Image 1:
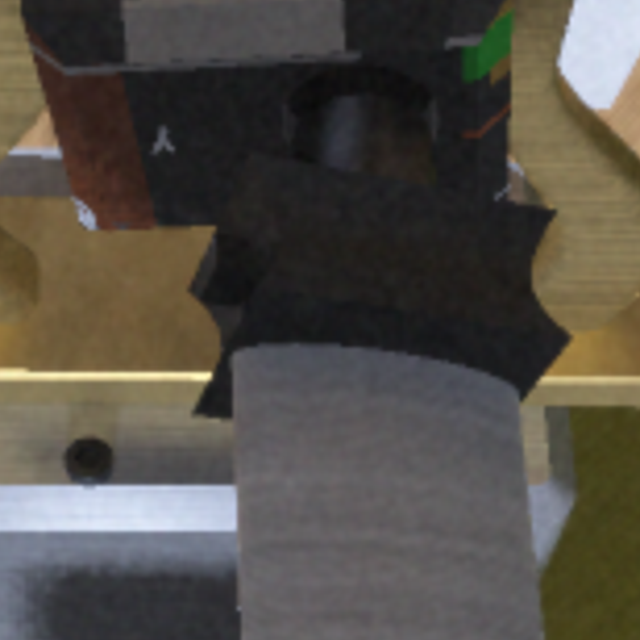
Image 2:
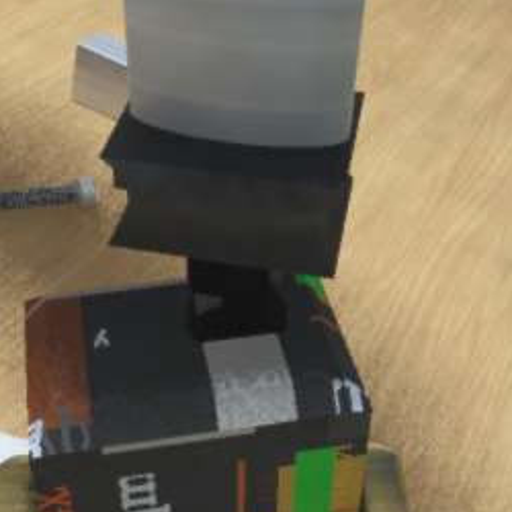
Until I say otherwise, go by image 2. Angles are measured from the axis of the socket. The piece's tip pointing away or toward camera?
away

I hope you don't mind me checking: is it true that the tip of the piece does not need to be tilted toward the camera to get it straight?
No

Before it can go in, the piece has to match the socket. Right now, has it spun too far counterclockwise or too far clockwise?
clockwise

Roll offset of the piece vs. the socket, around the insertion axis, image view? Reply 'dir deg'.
cw 22.4

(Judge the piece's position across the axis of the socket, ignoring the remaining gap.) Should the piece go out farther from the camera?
No
